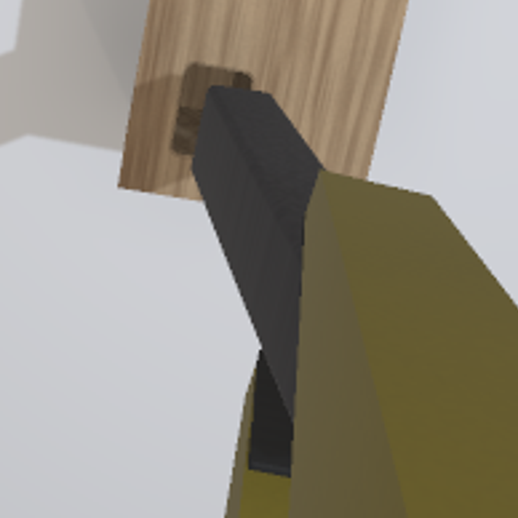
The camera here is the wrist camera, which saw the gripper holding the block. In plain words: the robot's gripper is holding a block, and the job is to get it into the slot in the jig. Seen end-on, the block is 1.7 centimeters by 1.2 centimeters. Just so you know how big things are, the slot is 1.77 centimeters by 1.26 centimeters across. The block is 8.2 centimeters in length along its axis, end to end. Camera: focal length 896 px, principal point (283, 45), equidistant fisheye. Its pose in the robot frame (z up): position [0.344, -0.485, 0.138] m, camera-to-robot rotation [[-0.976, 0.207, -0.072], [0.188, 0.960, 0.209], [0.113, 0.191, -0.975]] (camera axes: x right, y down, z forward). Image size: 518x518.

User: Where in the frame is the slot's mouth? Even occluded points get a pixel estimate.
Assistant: (211, 114)
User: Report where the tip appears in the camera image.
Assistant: (231, 132)
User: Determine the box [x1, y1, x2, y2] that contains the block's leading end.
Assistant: [193, 87, 268, 176]
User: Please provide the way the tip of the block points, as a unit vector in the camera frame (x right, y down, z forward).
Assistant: [-0.25, -0.27, 0.93]
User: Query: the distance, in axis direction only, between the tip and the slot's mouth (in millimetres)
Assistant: 10.8 mm
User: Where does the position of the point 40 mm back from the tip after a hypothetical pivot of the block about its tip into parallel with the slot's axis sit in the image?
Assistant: (248, 217)
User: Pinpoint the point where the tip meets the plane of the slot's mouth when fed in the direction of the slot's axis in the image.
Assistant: (227, 116)
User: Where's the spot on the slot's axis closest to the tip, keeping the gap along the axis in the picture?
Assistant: (213, 131)
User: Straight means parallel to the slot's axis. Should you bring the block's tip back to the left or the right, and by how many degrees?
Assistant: The right, 7.1°
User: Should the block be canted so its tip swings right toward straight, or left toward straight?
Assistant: Right
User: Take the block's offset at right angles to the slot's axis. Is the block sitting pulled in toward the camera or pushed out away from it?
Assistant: Pushed out away from the camera, 0.8 mm.
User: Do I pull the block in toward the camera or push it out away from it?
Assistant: Pull it in toward the camera, 0.8 mm.
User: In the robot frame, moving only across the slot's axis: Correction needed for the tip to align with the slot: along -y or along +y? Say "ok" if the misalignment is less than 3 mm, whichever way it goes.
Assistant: ok
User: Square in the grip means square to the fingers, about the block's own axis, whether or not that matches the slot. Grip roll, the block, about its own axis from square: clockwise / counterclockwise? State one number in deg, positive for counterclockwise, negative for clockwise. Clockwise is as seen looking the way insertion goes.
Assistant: 0.1
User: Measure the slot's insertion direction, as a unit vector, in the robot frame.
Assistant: [0.00, 0.00, -1.00]
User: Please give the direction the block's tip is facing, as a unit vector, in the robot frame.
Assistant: [0.12, -0.11, -0.99]
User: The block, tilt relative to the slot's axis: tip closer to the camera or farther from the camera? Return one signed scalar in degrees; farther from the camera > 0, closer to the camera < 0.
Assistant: -6.3
